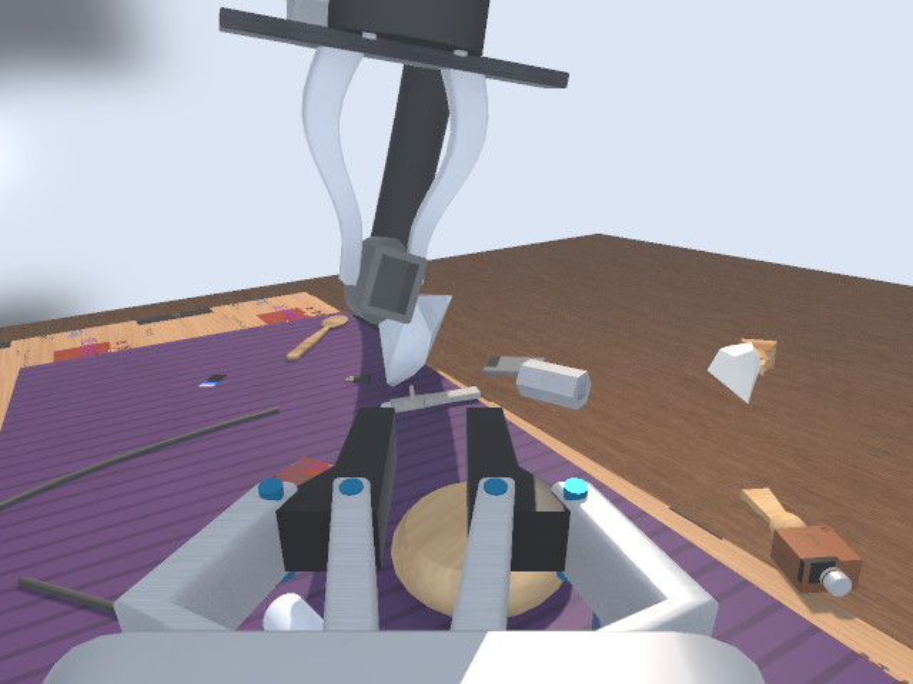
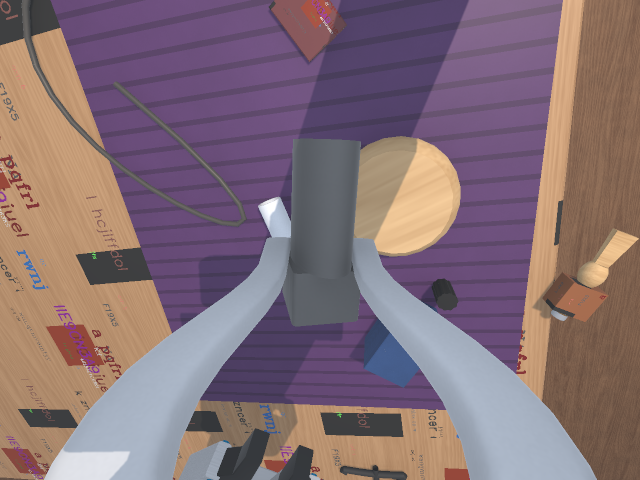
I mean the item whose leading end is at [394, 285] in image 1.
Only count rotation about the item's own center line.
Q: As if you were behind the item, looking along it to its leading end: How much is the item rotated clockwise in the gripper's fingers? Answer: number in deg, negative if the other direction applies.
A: -13
